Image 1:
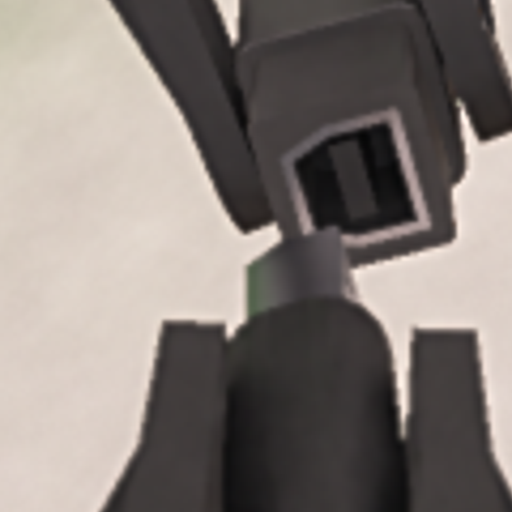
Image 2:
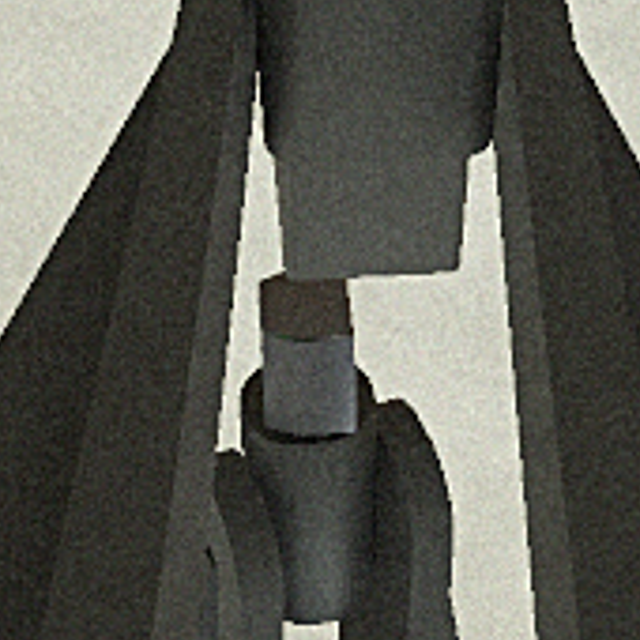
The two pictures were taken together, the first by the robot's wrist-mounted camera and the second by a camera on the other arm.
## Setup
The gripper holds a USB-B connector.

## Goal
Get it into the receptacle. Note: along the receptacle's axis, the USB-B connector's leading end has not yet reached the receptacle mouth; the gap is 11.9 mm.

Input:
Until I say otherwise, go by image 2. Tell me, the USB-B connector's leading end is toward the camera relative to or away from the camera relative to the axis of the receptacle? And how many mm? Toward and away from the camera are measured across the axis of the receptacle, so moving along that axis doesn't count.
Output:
away, 1.1 mm
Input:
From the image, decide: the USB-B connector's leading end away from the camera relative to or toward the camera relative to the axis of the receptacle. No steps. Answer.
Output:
away
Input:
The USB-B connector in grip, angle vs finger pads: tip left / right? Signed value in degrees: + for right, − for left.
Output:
-3
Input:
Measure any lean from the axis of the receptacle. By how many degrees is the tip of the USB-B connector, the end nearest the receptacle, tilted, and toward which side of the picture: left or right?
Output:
2° to the left
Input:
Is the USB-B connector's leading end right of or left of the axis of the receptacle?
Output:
left
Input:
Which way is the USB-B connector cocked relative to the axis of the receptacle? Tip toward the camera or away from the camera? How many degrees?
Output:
0°
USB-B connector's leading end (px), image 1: (304,285)
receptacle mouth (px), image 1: (353,184)
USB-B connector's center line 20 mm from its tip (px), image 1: (312,420)
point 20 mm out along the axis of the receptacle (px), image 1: (356,302)
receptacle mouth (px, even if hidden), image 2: (364,209)
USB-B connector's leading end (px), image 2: (304,301)
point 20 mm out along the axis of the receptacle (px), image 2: (356,381)
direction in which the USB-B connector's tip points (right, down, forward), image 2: [-0.01, -0.78, -0.63]
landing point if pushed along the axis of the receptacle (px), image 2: (306,196)
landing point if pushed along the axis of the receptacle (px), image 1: (305,216)
